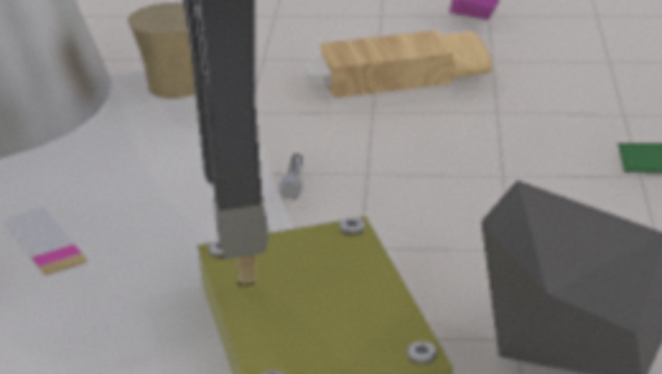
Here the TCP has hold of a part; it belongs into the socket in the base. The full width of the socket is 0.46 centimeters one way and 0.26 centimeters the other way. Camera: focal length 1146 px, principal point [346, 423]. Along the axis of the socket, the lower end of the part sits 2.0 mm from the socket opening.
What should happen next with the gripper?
Tilt the part's tail end 9 deg away from the camera, pivoting on its lower end. Turn it 4 deg counterclockwise, as seen from its tail end. Move the part 0.6 mm left and 1.7 mm away from the camera. Then push it straight in.
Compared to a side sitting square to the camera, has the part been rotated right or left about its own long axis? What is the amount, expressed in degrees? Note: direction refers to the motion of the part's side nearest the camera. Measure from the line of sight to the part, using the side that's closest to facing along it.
Unclear from this view: somewhere between 11 deg left and 50 deg right. I'd look again from closer, or from another side.
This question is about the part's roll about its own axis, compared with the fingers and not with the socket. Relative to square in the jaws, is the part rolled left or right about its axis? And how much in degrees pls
Hard to tell from this view: probably between 16 deg left and 45 deg right. I'd look again from closer, or from another side.
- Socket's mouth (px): [246, 282]
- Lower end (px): [248, 279]
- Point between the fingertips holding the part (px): [232, 189]
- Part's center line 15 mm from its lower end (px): [242, 232]
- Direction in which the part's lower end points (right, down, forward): [0.03, 0.64, 0.77]
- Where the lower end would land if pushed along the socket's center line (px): [249, 286]
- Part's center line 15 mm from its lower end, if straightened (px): [243, 226]
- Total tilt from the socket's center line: 9 deg
